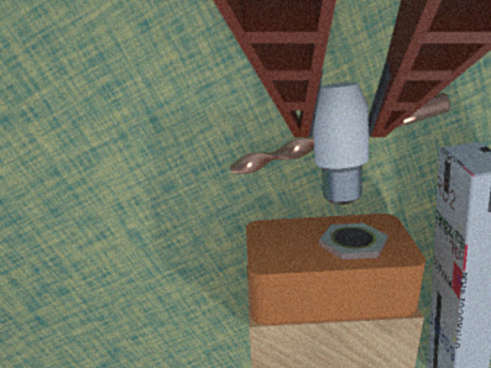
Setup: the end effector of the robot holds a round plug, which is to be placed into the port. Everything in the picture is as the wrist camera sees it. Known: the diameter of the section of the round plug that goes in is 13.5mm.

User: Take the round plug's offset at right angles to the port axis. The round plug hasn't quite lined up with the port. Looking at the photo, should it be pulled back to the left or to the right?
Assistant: It should be pulled back to the right.

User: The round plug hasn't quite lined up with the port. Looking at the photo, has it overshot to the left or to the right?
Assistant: It has overshot to the left.

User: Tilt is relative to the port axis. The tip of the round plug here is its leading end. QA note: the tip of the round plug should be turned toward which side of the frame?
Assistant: Left

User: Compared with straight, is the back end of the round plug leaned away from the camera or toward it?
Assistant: Away from the camera
